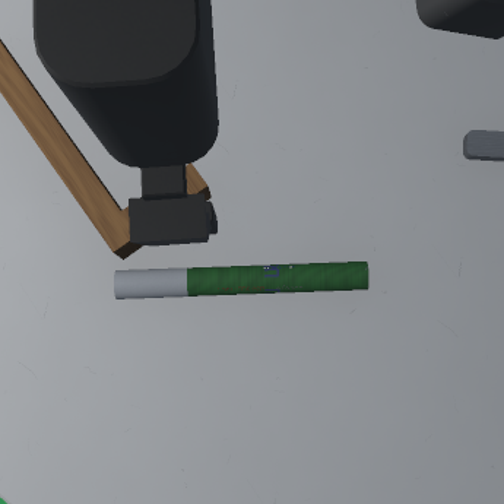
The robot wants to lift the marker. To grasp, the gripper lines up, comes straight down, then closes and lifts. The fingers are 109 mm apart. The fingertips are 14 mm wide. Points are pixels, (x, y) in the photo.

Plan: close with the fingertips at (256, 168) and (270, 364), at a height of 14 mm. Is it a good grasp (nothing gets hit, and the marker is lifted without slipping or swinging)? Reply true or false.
false
